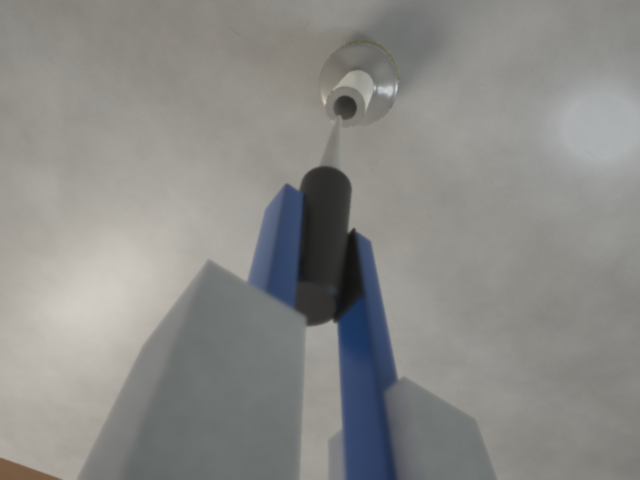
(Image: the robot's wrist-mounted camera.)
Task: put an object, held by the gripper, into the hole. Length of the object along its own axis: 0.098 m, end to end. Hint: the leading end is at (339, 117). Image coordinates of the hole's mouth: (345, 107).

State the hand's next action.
Tilt the object's back end 3° left and 10° up in the image, pivoting on its leading end. Then push it straight in.
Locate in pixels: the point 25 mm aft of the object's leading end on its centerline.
(333, 146)
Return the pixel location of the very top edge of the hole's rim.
(345, 95)
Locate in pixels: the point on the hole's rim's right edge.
(356, 108)
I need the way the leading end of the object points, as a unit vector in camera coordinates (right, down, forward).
[0.10, -0.60, 0.80]
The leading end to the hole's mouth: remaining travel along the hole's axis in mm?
Unclear when looking along the axis: roughly 2 to 22 mm. A look from the side would help.
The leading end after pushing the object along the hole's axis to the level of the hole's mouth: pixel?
(345, 107)
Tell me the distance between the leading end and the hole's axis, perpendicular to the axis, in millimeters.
0.1
